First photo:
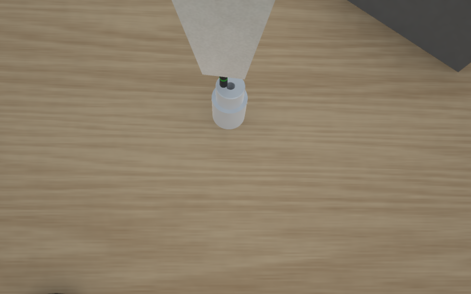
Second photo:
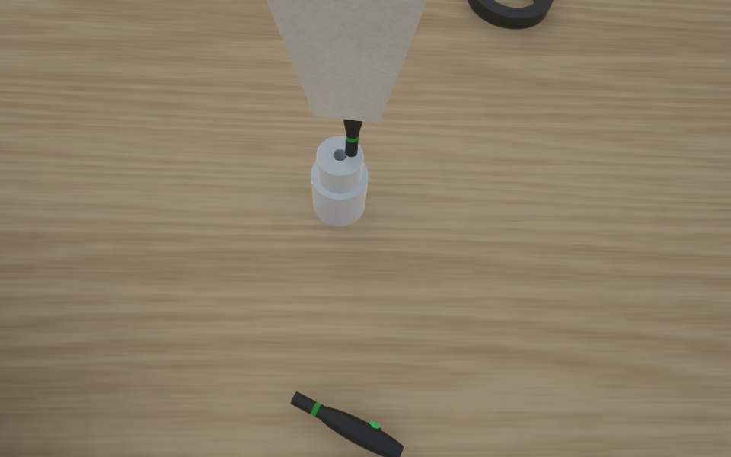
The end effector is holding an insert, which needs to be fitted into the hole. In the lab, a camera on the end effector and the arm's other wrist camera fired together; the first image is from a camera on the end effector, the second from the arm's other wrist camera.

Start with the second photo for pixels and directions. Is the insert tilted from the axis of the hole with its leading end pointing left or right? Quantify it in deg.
0°

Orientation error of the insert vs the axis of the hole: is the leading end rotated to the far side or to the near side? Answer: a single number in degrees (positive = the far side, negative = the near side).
-6

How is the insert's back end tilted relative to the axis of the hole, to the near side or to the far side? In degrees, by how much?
6° to the far side

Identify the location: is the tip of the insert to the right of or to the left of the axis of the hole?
right

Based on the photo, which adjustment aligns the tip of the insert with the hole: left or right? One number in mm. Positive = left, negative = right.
3

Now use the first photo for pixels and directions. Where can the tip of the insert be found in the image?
[223, 84]

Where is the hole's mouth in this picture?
[230, 85]

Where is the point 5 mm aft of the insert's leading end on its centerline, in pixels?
[223, 79]

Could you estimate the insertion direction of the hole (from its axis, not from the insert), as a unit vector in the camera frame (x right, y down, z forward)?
[-0.05, 0.35, 0.94]

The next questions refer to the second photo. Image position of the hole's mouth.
[339, 154]

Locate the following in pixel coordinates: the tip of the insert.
[351, 152]

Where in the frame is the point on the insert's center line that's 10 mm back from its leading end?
[352, 127]

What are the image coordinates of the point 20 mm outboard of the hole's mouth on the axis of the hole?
[340, 108]

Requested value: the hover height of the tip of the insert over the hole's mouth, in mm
1

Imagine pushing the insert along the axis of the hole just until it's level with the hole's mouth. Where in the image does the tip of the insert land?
[351, 154]

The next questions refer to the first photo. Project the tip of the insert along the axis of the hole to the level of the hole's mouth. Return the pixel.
[223, 85]

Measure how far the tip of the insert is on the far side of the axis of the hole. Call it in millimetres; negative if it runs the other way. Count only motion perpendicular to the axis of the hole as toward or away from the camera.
0
